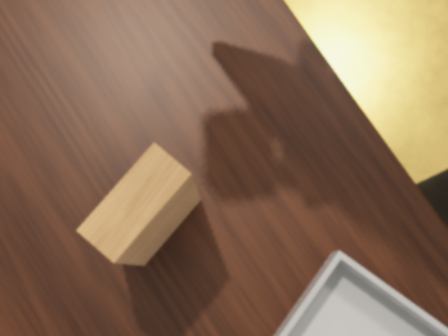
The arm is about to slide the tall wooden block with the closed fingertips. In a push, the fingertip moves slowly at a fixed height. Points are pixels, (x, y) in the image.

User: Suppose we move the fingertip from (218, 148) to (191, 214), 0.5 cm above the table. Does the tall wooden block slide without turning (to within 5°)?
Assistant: No.
